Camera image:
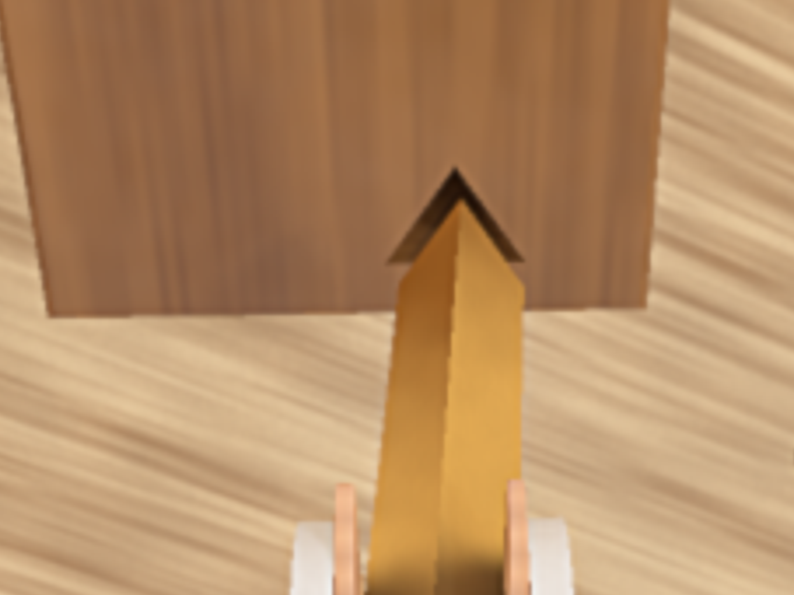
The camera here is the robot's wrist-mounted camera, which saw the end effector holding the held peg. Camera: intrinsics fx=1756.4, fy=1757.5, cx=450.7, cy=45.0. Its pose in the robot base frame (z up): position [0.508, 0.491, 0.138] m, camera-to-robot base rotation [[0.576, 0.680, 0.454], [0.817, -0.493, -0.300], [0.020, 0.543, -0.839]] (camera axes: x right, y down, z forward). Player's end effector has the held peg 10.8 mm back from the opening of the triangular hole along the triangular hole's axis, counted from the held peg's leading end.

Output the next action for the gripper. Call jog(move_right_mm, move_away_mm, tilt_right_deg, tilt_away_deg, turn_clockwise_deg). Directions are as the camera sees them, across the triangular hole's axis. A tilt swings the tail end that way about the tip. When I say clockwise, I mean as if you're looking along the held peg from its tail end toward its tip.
jog(-0.4, 6.6, 4, 0, 0)

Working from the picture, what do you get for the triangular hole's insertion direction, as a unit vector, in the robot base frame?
[0.00, 0.00, -1.00]

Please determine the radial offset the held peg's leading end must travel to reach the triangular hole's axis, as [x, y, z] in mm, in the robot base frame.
[5.3, -4.0, 0.0]

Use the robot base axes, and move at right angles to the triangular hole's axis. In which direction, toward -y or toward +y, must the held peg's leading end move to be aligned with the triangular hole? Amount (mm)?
-y, 4 mm

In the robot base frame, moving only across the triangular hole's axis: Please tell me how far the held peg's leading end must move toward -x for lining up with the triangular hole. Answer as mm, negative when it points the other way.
-5

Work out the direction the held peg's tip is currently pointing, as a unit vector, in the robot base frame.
[0.03, 0.06, -1.00]

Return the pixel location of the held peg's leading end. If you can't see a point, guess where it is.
(461, 253)

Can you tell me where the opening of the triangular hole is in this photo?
(455, 231)

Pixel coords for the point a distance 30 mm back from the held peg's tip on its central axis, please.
(439, 581)

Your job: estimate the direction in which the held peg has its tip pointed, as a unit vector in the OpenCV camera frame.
[0.05, -0.55, 0.83]

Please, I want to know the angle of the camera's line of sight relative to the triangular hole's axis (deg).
39°

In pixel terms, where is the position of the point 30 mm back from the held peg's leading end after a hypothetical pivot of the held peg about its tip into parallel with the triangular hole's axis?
(473, 579)

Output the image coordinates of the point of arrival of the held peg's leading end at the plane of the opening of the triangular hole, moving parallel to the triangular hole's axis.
(458, 165)
